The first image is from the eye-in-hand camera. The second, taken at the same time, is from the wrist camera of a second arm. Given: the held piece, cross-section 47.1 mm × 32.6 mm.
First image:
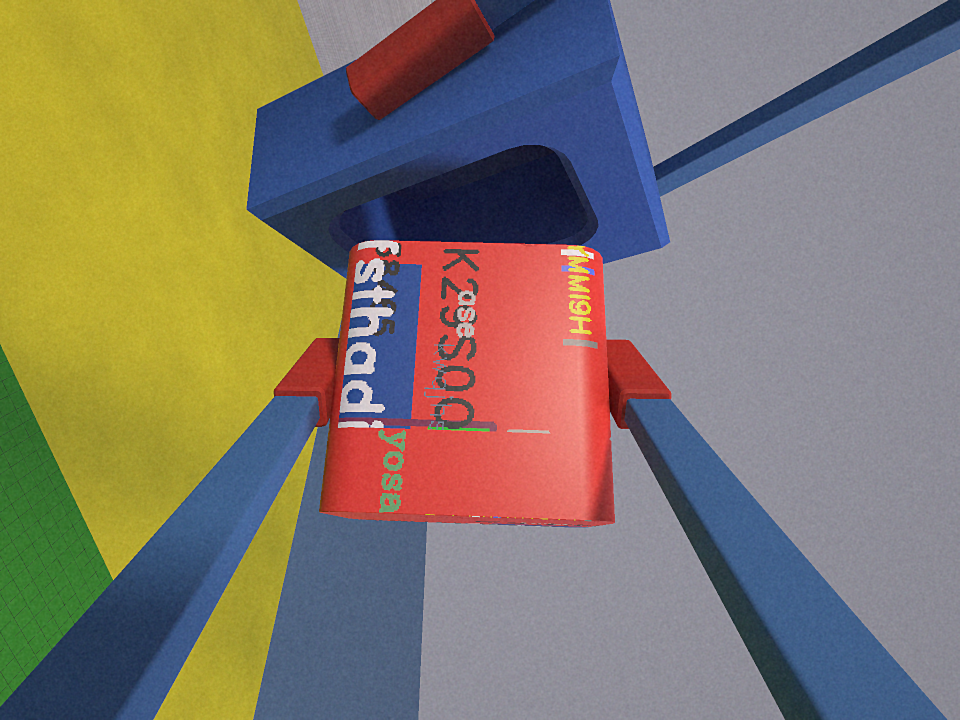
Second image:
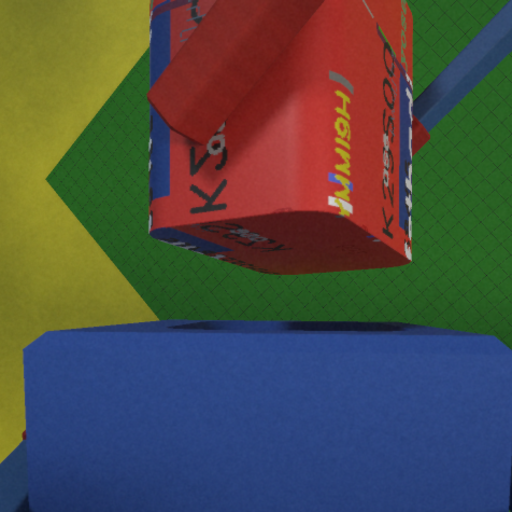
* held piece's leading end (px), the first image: [475, 282]
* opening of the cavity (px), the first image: [465, 231]
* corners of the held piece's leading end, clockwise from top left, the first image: [342, 239], [609, 245], [577, 316], [374, 311]
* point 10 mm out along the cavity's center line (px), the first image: [468, 272]
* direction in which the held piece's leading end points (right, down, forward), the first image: [0.04, -0.94, 0.33]
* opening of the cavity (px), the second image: [291, 324]
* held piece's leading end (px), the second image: [293, 250]
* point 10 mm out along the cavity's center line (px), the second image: [291, 268]
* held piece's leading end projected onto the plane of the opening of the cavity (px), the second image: [292, 325]
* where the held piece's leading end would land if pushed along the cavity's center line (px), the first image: [471, 229]
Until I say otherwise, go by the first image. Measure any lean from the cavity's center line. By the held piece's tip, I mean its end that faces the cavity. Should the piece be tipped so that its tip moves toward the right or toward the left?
Its tip should move toward the left.
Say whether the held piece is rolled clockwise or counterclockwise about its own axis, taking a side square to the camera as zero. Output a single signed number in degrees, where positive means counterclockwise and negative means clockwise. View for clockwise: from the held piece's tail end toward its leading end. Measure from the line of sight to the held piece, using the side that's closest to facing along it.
1
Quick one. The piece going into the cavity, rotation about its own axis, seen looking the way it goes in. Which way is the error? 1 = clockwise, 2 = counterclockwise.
1
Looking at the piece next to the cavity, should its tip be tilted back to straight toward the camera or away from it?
Its tip should be tilted back away from the camera.
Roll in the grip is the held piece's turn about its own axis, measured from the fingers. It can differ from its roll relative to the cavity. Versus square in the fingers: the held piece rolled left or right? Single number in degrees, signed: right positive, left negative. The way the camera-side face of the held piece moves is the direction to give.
-1
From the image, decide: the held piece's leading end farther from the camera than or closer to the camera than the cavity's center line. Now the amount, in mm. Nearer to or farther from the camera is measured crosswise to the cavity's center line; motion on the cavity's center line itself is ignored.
closer, 1 mm
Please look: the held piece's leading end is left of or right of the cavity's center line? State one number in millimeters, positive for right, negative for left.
1
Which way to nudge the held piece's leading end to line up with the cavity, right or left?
left
